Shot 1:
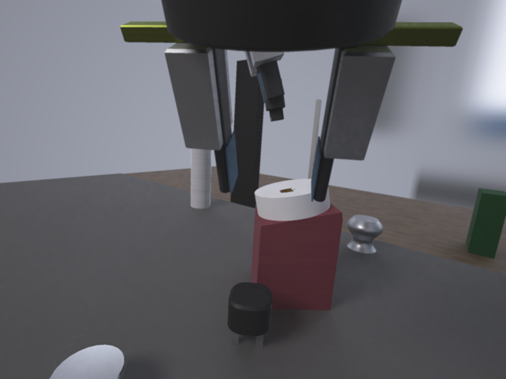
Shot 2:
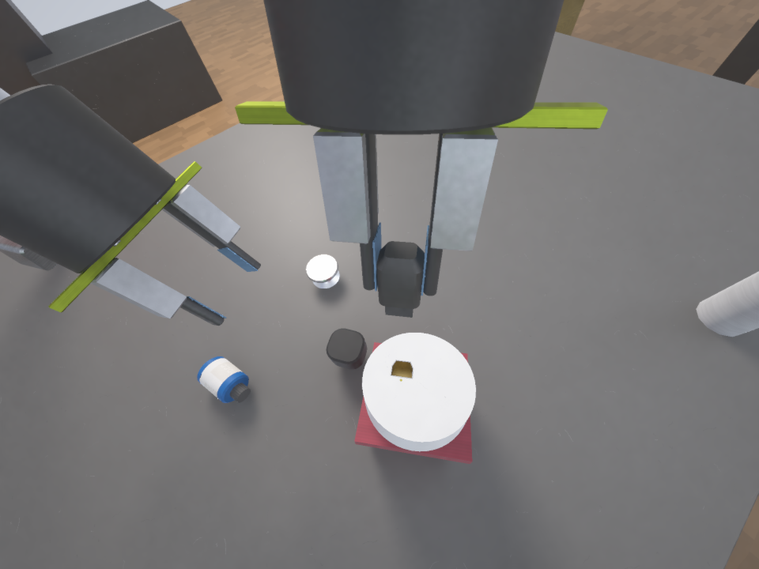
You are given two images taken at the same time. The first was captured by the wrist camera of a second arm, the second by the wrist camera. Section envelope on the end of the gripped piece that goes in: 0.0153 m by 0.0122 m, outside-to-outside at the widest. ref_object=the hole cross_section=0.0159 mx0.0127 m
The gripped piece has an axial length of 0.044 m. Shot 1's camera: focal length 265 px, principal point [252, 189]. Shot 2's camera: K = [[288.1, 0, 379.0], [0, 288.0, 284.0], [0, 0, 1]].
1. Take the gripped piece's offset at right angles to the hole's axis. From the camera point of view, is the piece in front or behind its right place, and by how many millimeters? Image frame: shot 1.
In front, 2.7 mm
